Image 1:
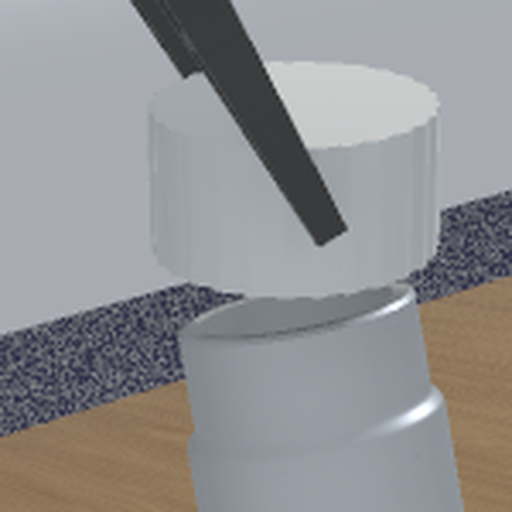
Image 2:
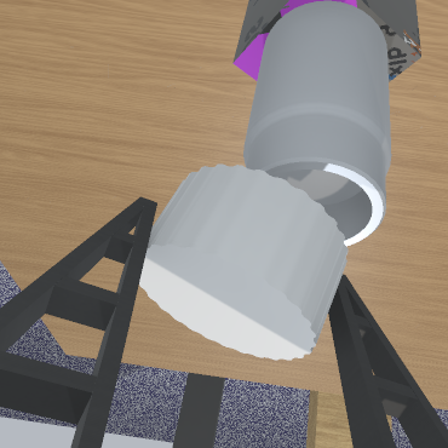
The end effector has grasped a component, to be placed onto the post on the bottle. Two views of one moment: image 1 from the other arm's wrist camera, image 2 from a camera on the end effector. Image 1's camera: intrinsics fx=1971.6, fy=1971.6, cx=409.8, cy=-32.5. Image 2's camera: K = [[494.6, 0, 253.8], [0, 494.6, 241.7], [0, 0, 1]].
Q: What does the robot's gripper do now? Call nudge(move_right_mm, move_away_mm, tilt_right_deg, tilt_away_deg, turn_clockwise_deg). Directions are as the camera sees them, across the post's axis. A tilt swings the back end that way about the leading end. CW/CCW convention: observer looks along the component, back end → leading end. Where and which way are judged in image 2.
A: nudge(13.2, 5.9, 15, -1, 0)
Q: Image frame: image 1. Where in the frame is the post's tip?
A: (296, 308)
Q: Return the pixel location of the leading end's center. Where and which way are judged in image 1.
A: (295, 241)
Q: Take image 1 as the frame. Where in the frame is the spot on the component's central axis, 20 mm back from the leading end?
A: (294, 125)
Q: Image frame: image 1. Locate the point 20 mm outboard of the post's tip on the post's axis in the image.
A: (276, 193)
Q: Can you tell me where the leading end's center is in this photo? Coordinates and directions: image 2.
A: (259, 231)
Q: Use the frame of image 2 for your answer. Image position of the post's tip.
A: (311, 210)
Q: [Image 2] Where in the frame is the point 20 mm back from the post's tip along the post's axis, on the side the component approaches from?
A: (306, 270)
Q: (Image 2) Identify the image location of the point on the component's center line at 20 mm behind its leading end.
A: (227, 294)
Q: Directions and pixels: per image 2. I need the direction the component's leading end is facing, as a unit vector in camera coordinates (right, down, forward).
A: [0.39, -0.76, 0.51]
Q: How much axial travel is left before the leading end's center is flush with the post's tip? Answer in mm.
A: 14 mm
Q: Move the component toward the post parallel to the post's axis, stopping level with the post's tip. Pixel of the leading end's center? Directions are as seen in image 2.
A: (265, 192)
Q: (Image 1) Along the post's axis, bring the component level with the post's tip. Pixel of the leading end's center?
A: (309, 323)
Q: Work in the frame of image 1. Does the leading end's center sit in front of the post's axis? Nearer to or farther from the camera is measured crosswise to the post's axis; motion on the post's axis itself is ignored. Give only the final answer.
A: yes
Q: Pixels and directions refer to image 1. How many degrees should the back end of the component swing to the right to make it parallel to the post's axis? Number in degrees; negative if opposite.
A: -8.9
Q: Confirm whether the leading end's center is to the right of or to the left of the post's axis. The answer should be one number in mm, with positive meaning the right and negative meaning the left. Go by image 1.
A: 2
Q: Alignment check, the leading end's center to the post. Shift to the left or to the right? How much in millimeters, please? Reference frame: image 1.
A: left, 2 mm
